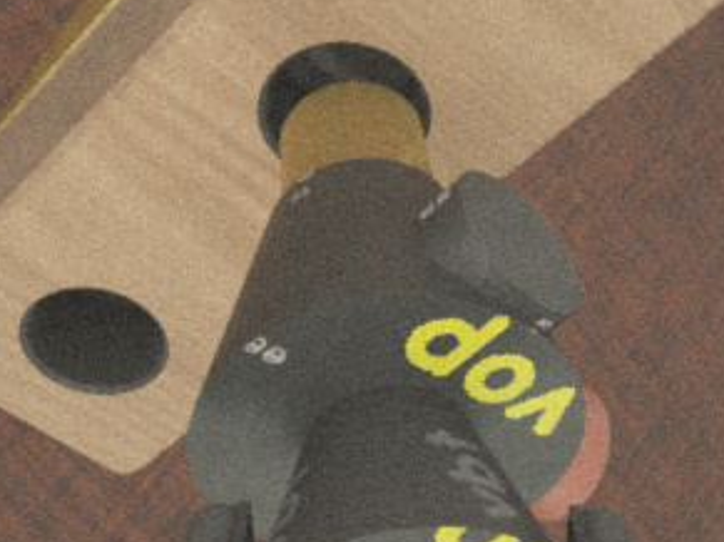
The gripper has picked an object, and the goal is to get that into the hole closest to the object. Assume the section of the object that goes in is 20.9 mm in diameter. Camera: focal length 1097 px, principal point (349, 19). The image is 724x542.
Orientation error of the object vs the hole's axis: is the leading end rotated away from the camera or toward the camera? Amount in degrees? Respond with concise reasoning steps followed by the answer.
If it were straight, the object would be seen about 36° from end-on
It's seen about 38° from end-on
Its tail end leans 38 - 36 = 2° away from the camera, so its leading end points toward the camera
Answer: Toward, 2°
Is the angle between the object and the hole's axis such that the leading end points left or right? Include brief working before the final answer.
Leading end at (351, 136)
50 mm back along its center line: (386, 422)
If it were straight, that would be at (334, 414)
The difference has a component of 52.7 px right
At about 9.33 px/mm, that's 52.7 / 9.33 = 5.6 mm
Its tail end leans asin(5.6 / 50) = 6° that way, so its leading end points left
Answer: Left
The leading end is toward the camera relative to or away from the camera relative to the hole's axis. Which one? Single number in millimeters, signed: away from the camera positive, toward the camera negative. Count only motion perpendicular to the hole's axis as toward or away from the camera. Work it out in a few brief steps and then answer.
Leading end at (351, 136), hole at (344, 116)
Gap along the axis ≈ 2.4 mm
Pushed straight in, it lands at (352, 127)
Its miss has a component of 10.4 px away from the camera
Scale that way ≈ 5.53 px/mm
Offset = 10.4 / 5.53 = 1.9 mm
Answer: 1.9
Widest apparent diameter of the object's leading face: 135 px
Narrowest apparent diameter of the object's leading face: 106 px
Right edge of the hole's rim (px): (424, 121)
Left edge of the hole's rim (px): (263, 110)
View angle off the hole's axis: 35°
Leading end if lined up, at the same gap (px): (343, 125)
